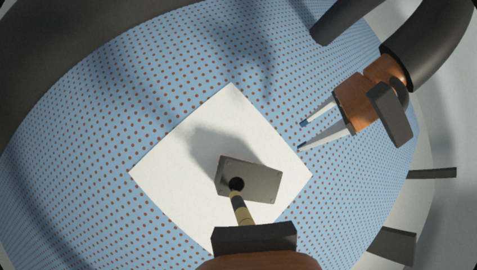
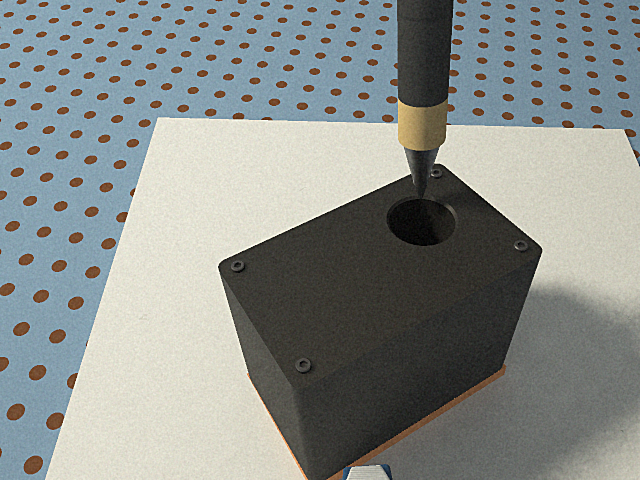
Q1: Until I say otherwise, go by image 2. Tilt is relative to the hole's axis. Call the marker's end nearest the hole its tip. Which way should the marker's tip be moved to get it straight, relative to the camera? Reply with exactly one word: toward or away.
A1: away

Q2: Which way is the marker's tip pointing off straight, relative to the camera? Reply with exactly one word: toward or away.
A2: toward

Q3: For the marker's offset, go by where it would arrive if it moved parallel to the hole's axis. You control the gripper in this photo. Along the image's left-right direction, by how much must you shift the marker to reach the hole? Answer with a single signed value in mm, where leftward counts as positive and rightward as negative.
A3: -1.4 mm

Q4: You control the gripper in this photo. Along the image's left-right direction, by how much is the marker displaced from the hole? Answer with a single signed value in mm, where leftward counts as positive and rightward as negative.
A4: +1.4 mm

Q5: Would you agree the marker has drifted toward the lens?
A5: No

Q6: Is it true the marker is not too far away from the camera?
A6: No

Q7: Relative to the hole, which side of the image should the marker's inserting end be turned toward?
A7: Left

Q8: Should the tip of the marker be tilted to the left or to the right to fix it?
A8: The tip should be tilted to the left.
